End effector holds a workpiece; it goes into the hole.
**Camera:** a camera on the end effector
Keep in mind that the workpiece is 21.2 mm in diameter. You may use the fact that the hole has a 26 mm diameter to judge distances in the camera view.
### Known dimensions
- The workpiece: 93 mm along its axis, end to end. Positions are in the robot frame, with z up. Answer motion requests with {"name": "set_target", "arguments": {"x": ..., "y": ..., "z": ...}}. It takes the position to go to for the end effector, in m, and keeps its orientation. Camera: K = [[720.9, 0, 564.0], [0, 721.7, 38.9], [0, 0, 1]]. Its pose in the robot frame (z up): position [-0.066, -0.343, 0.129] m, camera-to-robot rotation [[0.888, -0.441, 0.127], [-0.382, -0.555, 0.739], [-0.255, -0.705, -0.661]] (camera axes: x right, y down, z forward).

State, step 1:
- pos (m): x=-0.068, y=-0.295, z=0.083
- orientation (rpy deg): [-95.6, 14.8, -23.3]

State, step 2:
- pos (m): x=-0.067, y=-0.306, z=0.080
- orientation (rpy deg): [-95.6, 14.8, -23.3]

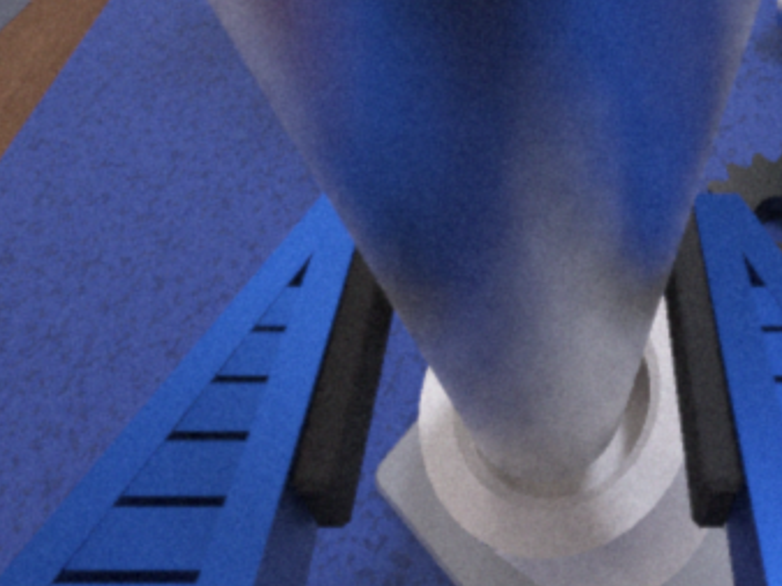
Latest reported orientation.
[-95.6, 14.8, -23.3]
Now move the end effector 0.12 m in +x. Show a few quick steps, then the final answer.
Now at x=-0.067, y=-0.306, z=0.080
Move by x=0.120, y=0.000, z=0.000
x: -0.067 + 0.120 = 0.053
y: -0.306 + 0.000 = -0.306
z: 0.080 + 0.000 = 0.080
Answer: {"name": "set_target", "arguments": {"x": 0.053, "y": -0.306, "z": 0.080}}
